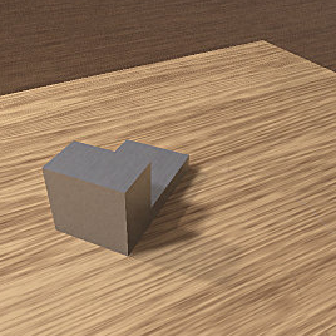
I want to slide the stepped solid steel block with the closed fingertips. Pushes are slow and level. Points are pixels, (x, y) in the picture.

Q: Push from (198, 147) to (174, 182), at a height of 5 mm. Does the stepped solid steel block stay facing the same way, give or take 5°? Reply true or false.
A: false
